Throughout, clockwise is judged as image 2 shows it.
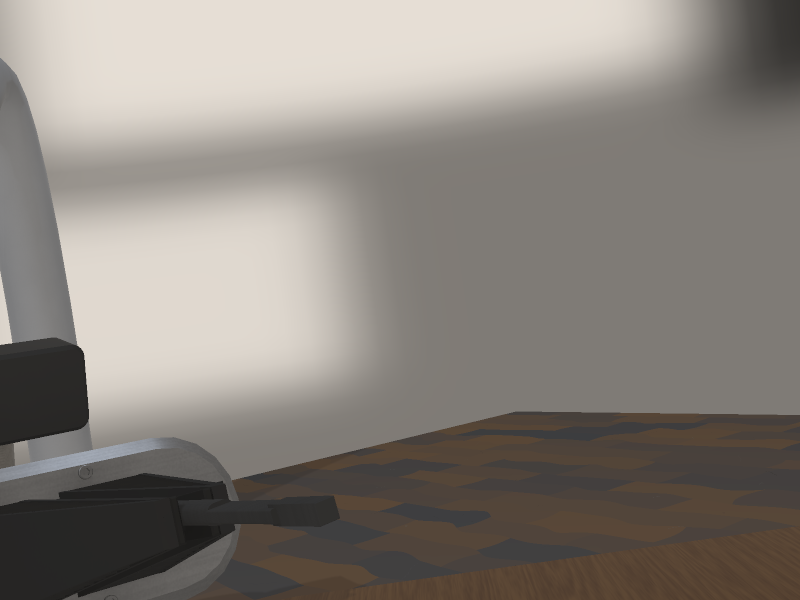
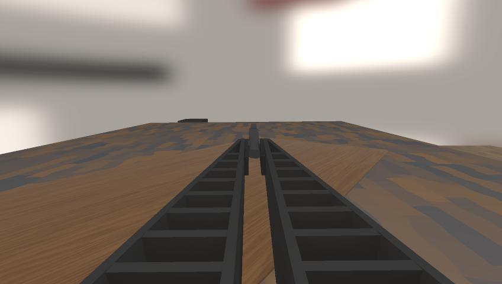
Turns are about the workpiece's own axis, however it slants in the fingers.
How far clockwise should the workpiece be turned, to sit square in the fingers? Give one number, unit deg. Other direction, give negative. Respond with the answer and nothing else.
-6
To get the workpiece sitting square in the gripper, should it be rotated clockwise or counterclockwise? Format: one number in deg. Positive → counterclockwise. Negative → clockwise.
6
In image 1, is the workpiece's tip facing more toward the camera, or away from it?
Toward
